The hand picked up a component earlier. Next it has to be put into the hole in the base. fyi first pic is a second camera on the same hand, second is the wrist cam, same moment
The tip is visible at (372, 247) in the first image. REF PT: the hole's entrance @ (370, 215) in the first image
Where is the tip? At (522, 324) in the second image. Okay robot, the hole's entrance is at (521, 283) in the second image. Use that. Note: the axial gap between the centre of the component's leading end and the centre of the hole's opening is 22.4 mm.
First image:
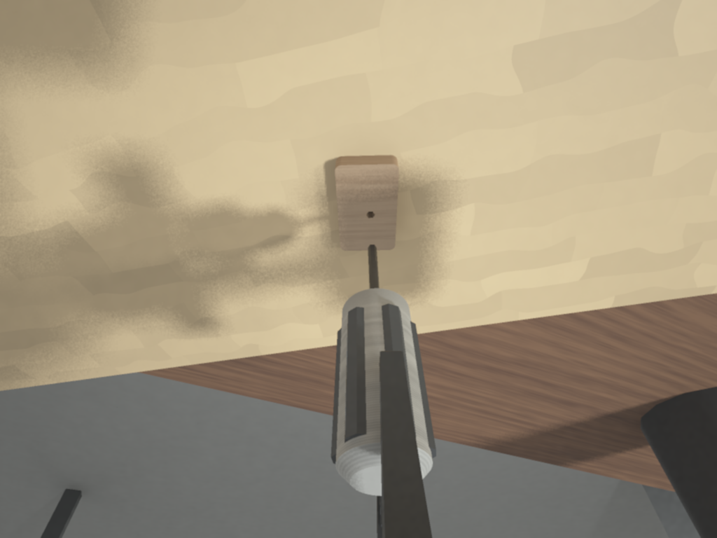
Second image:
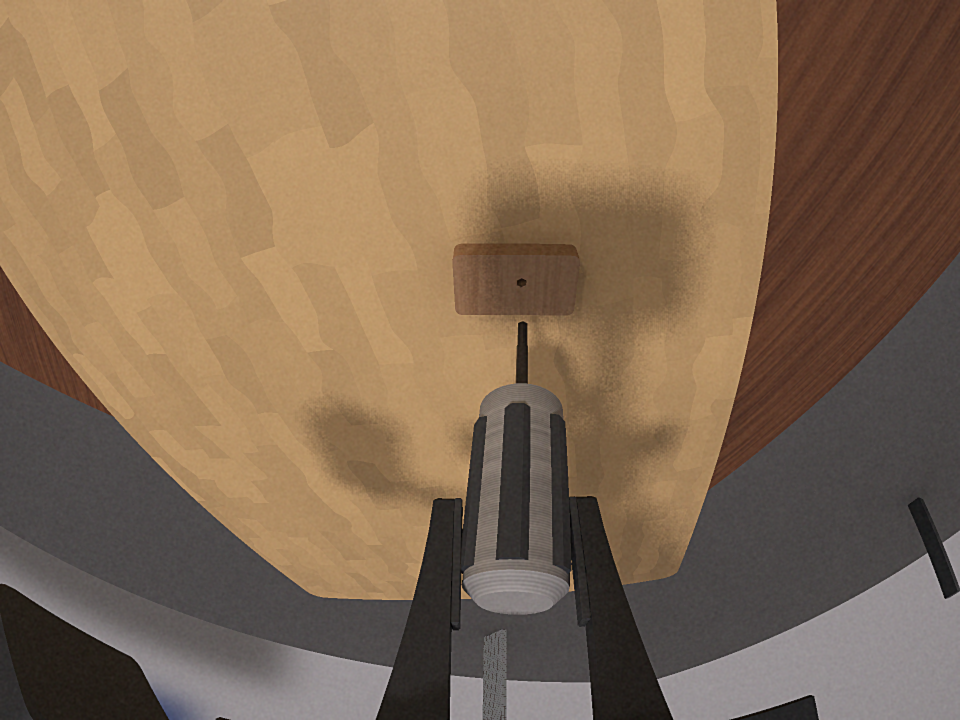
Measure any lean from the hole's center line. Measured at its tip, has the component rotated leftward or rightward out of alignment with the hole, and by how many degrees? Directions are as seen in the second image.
Rightward, 3°

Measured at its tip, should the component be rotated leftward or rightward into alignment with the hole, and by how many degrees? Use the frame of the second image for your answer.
Leftward, 3°

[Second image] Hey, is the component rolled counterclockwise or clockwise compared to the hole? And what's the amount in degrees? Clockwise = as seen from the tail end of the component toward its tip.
Hard to tell from this view: probably between 5° clockwise and 24° counterclockwise. I'd look again from closer, or from another side.

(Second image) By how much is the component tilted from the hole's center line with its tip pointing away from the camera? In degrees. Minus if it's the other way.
1
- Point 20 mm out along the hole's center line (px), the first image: (371, 245)
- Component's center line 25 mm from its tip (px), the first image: (374, 292)
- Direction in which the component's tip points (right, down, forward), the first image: [0.00, -0.62, 0.78]
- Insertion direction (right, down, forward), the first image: [0.00, -0.67, 0.74]
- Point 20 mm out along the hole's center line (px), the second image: (524, 320)
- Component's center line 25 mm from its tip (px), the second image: (521, 385)
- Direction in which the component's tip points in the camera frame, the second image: [0.08, -0.68, 0.73]
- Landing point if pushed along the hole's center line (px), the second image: (519, 282)
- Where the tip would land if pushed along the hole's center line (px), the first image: (370, 213)

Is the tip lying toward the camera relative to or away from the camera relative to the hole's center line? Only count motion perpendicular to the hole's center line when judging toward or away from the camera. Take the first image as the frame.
Toward
